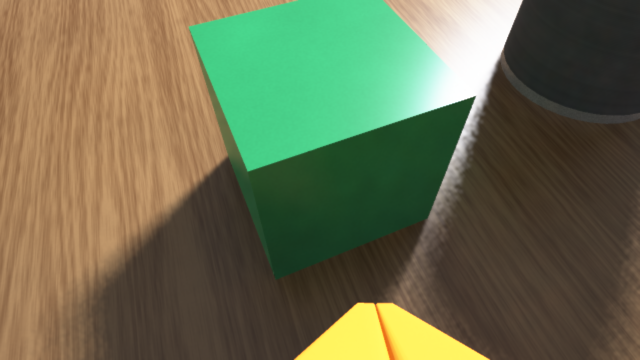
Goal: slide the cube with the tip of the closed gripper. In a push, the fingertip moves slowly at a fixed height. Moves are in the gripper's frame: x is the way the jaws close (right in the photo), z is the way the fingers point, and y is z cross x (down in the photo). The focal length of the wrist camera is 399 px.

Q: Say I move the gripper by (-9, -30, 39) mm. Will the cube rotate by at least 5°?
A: No

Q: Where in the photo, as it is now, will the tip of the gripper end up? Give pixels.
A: (329, 156)

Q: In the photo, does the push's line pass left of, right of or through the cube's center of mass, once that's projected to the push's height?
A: Through it

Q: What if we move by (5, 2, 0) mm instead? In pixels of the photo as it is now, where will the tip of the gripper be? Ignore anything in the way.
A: (397, 343)
